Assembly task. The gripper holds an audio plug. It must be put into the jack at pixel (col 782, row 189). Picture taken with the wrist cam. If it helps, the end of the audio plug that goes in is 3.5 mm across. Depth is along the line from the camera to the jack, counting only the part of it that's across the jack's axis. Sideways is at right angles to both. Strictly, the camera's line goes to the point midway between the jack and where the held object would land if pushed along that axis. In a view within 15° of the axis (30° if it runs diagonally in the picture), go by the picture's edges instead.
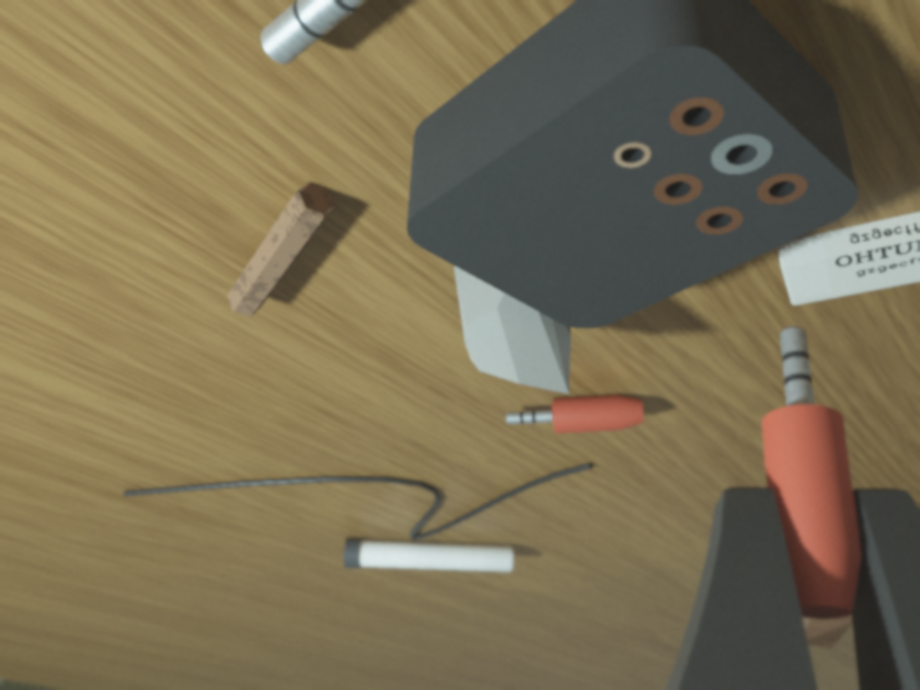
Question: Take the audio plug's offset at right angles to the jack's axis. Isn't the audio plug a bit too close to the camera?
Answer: Yes

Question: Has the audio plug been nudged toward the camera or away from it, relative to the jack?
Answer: Toward it

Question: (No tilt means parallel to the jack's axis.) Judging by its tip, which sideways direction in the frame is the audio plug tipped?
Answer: Right

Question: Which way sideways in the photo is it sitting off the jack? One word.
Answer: left

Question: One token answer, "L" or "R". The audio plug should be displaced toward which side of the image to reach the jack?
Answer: R
